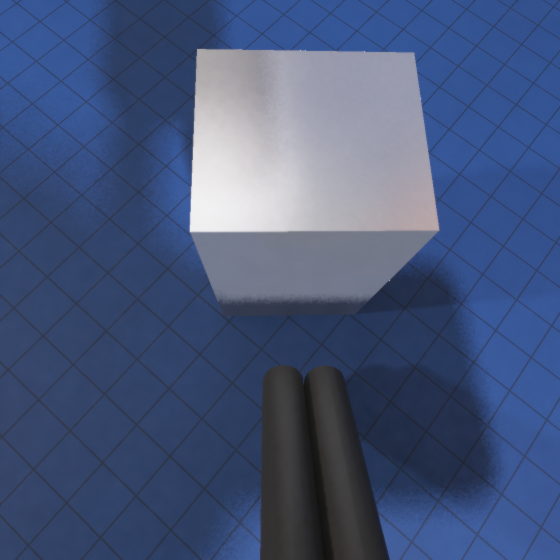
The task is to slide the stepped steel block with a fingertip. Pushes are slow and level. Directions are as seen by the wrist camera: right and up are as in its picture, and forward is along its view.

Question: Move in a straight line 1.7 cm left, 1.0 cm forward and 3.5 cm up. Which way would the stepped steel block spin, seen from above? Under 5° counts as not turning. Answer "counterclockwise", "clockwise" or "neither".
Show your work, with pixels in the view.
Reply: The push goes from [302, 390] to [235, 246].
In the view, it goes mostly up.
The center of mass is at [293, 189]. Projected to the push's height, it's at [290, 208].
The push's line passes left of the center of mass.
Pushing up, left of the center of mass, turns it clockwise.
Answer: clockwise
